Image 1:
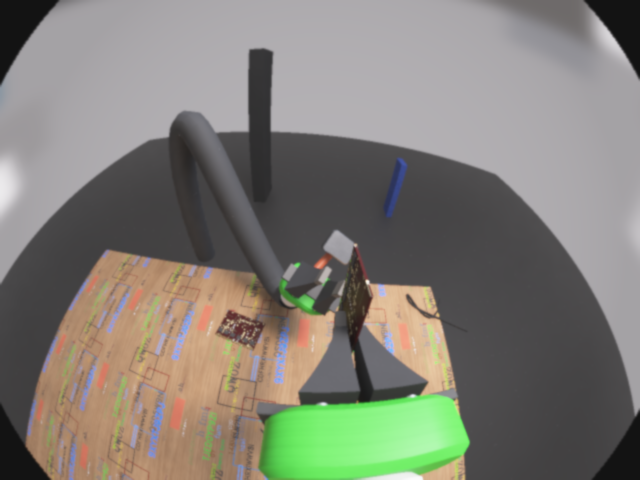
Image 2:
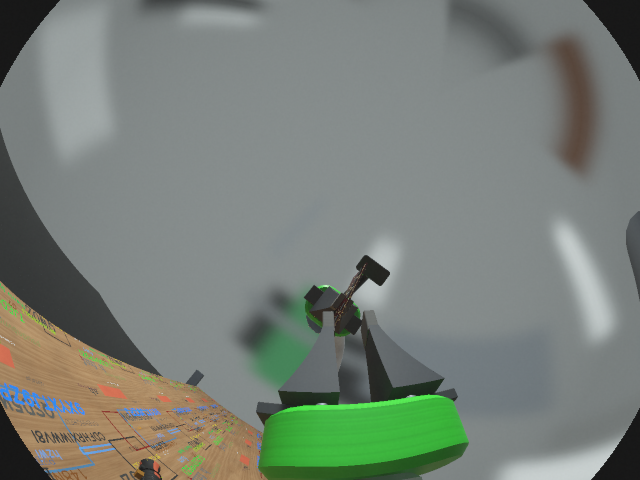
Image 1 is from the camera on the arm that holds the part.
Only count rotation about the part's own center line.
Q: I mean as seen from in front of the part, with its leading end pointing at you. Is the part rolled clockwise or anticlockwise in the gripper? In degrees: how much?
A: 9 deg anticlockwise

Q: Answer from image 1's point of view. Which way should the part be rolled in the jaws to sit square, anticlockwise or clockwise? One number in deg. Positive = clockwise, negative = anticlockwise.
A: -9
